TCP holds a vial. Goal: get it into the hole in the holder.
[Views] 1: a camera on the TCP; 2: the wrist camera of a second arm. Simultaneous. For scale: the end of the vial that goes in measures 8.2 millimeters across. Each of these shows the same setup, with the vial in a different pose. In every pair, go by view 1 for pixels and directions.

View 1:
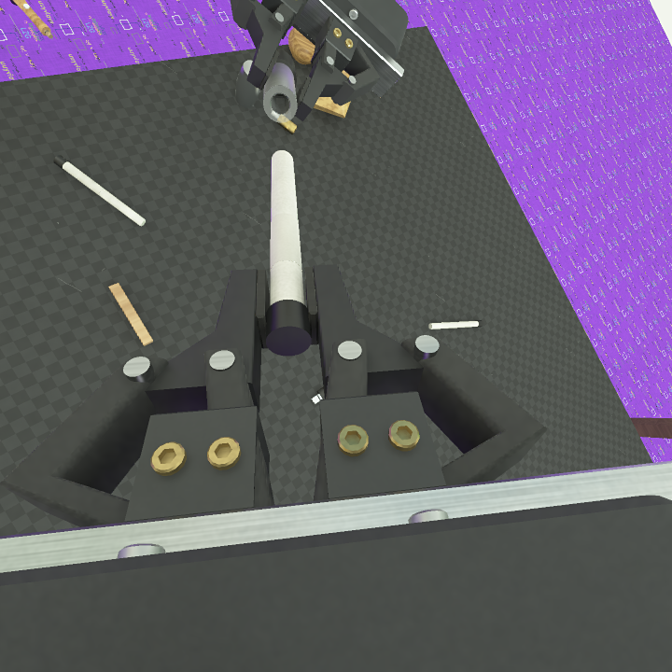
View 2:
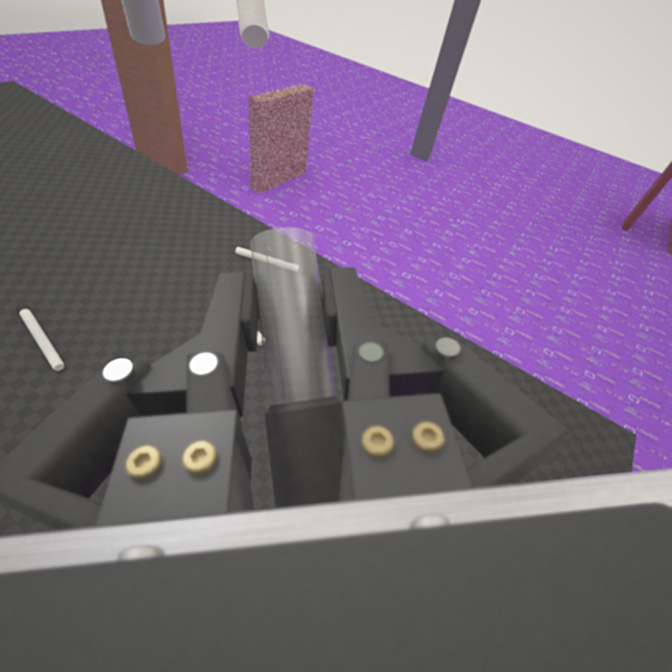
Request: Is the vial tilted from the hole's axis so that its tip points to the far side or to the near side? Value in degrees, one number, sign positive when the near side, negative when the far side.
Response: 0
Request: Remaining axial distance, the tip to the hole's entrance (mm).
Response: 63.3 mm

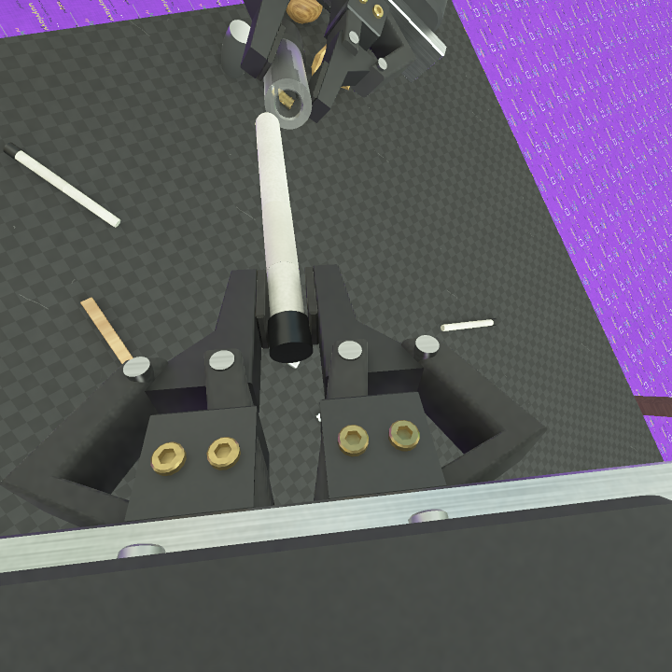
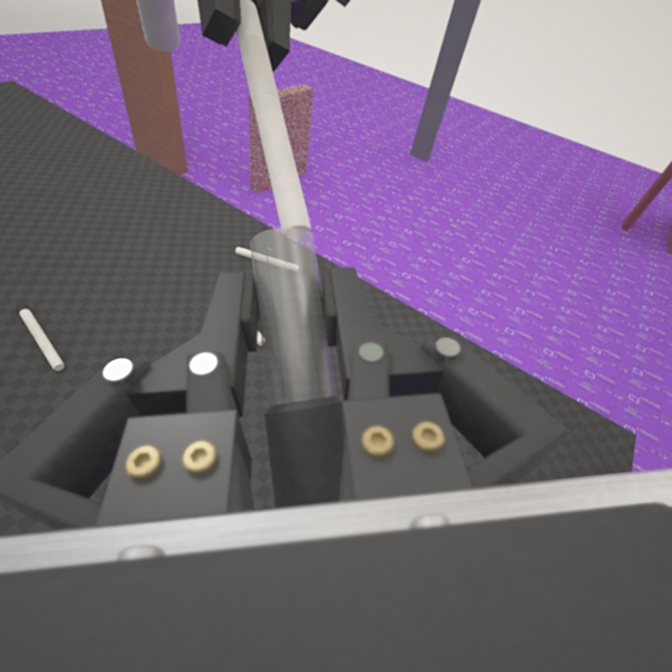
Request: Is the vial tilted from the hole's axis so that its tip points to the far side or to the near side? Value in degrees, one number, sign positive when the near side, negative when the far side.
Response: 6
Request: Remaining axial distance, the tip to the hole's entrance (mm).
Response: 5.5 mm

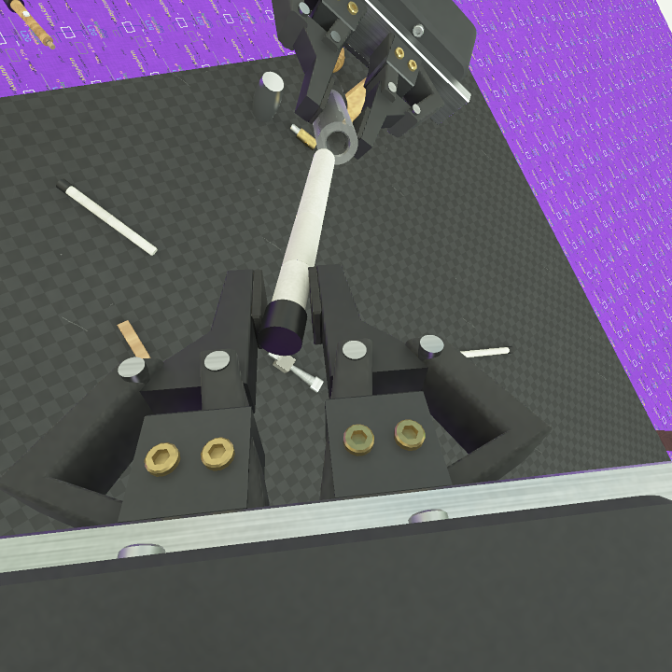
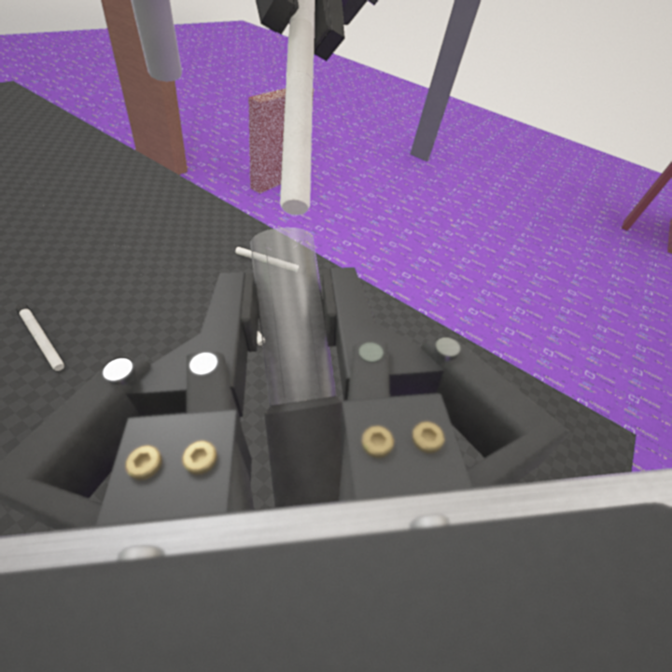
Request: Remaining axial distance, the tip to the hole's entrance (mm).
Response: 11.5 mm
